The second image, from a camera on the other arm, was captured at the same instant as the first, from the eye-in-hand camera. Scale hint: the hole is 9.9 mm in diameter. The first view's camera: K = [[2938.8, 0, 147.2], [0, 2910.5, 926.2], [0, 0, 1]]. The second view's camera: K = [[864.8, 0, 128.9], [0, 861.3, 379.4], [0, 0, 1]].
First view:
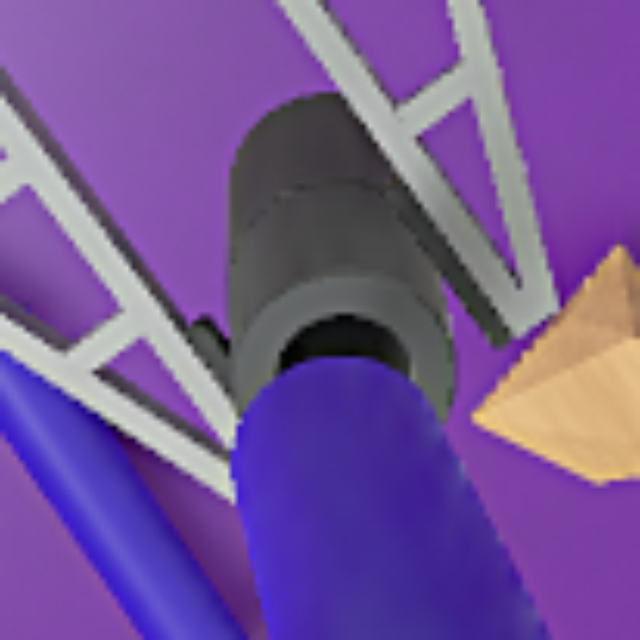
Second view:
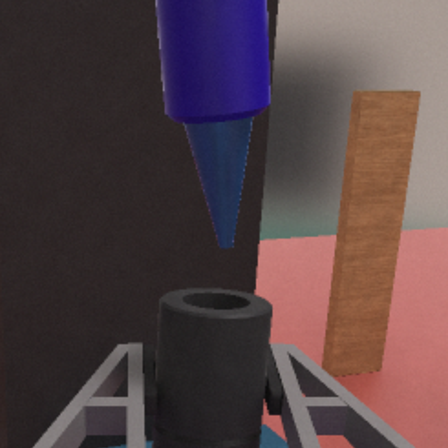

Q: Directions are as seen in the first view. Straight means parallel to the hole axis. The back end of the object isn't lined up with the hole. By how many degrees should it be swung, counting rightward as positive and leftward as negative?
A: -4°
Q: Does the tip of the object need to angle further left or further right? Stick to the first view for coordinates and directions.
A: Further right
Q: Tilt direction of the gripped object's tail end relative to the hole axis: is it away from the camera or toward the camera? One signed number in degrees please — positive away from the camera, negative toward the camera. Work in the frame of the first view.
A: -8
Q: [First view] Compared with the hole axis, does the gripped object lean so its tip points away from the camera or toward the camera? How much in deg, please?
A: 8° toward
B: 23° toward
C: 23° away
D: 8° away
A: D
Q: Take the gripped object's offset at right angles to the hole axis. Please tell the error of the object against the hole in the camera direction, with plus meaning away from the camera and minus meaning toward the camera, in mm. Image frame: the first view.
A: -2.8 mm
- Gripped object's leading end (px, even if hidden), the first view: (311, 392)
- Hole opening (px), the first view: (343, 379)
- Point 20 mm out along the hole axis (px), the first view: (353, 496)
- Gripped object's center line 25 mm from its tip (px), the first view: (348, 490)
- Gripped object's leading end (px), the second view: (226, 246)
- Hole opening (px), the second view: (215, 300)
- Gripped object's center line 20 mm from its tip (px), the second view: (216, 95)
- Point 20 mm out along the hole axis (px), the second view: (226, 158)
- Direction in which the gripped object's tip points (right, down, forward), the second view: [0.10, 0.91, 0.41]
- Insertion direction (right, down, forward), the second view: [-0.04, 0.94, 0.33]
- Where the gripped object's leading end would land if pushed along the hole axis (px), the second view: (221, 307)
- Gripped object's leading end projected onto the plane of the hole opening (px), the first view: (308, 345)
